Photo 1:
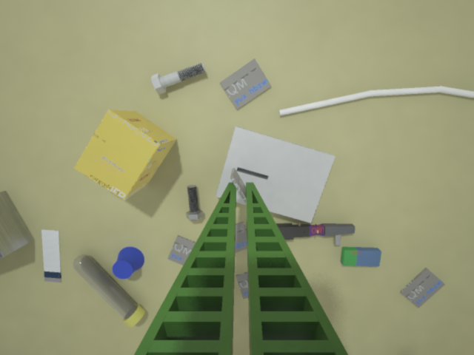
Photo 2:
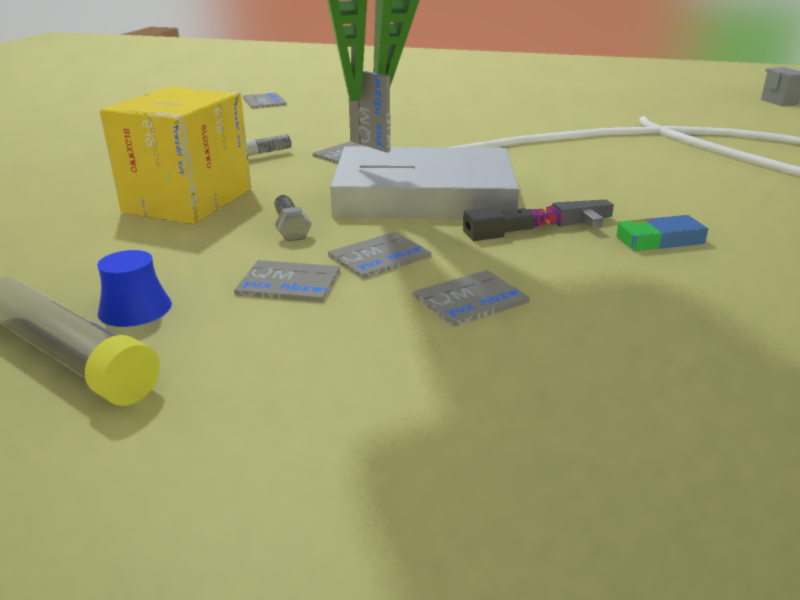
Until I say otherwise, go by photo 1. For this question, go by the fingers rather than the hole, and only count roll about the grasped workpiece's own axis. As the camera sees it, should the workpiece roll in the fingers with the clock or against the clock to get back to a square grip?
with the clock
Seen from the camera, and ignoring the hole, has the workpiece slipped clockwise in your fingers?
No
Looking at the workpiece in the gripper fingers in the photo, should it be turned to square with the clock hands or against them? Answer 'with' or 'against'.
with
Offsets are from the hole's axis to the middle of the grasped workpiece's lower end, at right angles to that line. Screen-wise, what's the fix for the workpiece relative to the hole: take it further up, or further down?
Take it further up on the screen.
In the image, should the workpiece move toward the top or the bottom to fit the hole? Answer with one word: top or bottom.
top
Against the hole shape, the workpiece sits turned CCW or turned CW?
CW
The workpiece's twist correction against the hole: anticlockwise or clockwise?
The twist correction is anticlockwise.
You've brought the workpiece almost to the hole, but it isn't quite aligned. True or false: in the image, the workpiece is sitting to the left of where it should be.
True
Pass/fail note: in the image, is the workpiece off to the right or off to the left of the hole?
Off to the left
